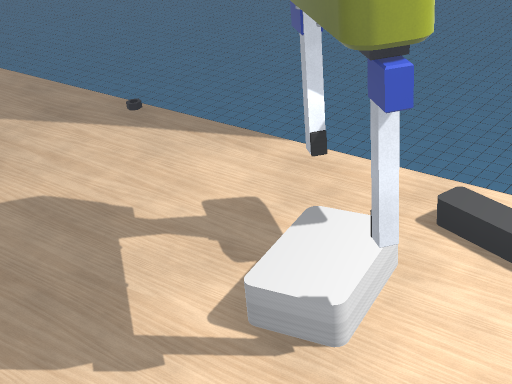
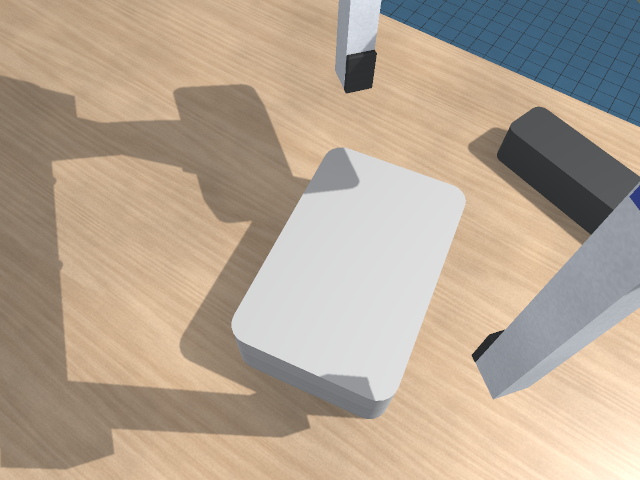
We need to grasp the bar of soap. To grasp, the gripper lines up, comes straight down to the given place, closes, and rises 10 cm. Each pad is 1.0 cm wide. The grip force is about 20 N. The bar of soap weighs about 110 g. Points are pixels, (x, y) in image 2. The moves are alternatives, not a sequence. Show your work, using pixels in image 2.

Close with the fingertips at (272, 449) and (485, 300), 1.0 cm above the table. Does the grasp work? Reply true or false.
Way in: clear.
The fingers overlap it by 1.7 cm from their tips.
They meet a corner or a slope.
That's too steep for friction to hold.
Answer: false

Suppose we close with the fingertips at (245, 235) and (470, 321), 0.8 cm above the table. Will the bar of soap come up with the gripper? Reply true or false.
Way in: clear.
The fingers overlap it by 1.8 cm from their tips.
Width at the pads: 5.8 cm
Once gripped, the pads press on it head-on.
Weight: about 110 g
Center of mass: (354, 273), 0.2 cm horizontally from the middle of where it's gripped
The pads can hold that.
Answer: true

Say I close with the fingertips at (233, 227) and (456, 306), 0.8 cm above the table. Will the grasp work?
Way in: clear.
The fingers overlap it by 1.9 cm from their tips.
Width at the pads: 5.9 cm
Once gripped, the pads press on it head-on.
Weight: about 110 g
Center of mass: (354, 273), 0.4 cm horizontally from the middle of where it's gripped
The pads can hold that.
Answer: Yes

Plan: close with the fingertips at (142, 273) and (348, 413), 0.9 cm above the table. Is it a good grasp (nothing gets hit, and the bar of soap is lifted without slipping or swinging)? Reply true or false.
Way in: a finger hits the bar of soap at (361, 396).
Answer: false

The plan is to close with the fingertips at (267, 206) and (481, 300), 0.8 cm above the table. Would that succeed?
Way in: clear.
The fingers overlap it by 1.9 cm from their tips.
Width at the pads: 5.9 cm
Once gripped, the pads press on it head-on.
Weight: about 110 g
Center of mass: (354, 273), 1.5 cm horizontally from the middle of where it's gripped
The pads can hold that.
Answer: Yes.
